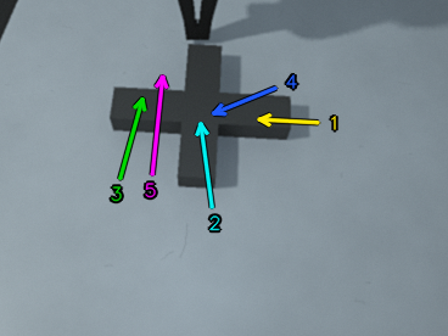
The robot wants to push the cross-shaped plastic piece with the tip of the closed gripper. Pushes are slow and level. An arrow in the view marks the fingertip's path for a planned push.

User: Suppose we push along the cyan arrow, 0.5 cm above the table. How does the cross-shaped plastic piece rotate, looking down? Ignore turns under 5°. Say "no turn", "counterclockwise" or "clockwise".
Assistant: no turn
